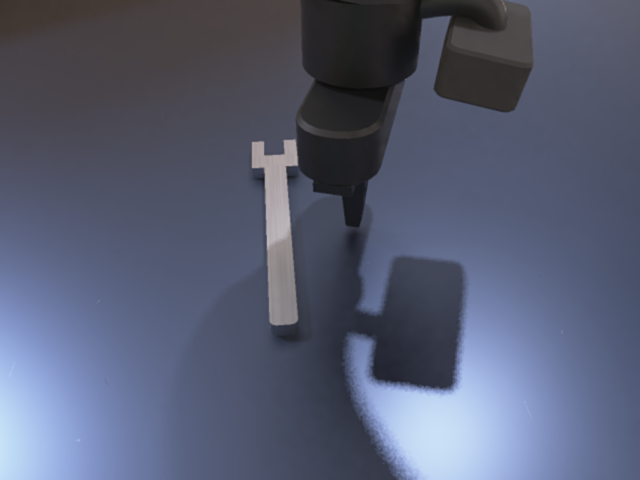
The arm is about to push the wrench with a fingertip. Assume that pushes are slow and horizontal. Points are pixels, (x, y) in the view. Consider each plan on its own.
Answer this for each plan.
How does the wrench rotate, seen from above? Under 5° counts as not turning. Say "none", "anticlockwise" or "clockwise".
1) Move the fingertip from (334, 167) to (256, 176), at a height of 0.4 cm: anticlockwise
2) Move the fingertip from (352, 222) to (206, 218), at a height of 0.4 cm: clockwise
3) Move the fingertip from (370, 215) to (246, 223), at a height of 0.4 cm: clockwise
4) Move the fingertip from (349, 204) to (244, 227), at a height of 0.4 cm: clockwise
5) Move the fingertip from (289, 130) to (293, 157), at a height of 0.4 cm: none
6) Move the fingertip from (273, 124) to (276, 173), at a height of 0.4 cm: none
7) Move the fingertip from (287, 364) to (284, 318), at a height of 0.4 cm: none
